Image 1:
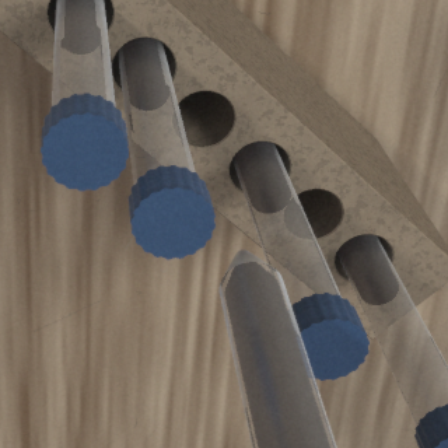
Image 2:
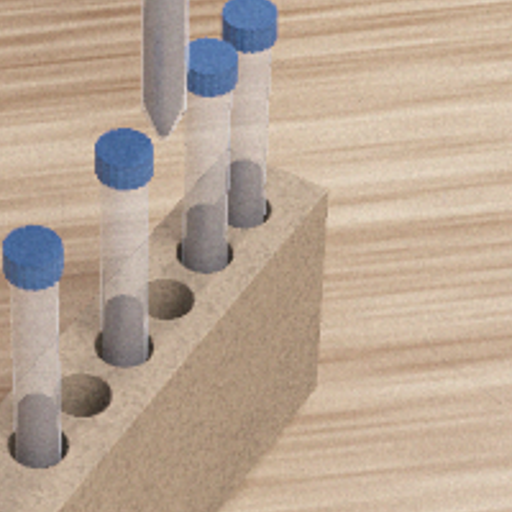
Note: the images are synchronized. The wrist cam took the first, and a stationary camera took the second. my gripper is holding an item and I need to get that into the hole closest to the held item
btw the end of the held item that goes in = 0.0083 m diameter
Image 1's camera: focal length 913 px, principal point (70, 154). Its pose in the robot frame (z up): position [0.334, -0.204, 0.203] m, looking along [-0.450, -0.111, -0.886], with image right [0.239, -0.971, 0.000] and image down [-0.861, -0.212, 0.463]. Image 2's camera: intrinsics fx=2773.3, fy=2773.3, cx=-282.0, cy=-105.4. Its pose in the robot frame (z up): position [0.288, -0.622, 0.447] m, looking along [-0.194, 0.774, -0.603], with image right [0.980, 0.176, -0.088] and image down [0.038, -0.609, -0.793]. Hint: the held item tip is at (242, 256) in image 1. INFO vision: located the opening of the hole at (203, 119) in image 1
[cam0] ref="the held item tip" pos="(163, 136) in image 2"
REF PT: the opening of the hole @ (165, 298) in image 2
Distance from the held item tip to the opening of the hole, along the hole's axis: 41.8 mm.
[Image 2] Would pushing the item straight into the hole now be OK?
Yes. It's lined up and straight, so guide it straight in.
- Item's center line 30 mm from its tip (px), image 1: (284, 412)
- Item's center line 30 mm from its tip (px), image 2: (164, 8)
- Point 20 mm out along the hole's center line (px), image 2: (166, 222)
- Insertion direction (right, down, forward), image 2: [0.09, 0.79, 0.60]
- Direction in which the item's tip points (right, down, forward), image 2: [0.09, 0.80, 0.59]
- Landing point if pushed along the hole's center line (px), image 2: (161, 298)
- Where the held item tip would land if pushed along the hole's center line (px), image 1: (203, 123)
